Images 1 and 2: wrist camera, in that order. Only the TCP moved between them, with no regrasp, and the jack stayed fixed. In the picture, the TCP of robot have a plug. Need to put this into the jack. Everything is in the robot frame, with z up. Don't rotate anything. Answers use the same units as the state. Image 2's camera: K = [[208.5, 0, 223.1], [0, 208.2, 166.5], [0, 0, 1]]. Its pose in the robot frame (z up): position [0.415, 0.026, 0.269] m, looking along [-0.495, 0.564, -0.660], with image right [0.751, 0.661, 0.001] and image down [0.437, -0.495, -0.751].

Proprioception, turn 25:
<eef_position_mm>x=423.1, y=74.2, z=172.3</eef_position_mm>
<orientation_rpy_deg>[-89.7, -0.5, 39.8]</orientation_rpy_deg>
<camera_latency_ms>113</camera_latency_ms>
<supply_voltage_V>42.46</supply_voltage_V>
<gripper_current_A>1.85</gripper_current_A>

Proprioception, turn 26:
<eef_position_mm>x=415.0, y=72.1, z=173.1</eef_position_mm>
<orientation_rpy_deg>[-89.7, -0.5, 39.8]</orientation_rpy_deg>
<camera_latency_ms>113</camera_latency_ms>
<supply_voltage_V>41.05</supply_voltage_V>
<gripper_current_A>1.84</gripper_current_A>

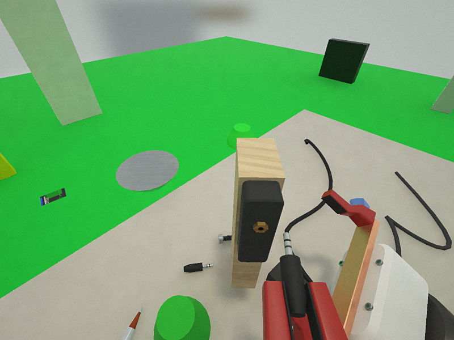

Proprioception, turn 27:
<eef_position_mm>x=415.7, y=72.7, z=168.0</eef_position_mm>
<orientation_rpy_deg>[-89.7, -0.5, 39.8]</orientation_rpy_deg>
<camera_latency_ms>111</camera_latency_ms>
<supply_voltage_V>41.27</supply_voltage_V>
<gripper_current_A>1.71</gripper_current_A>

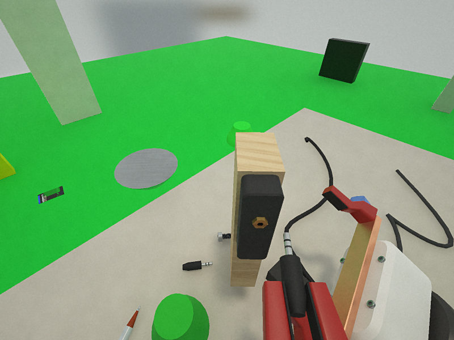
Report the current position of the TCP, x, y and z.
x=415.7, y=72.7, z=168.0
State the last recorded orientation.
[-89.7, -0.5, 39.8]
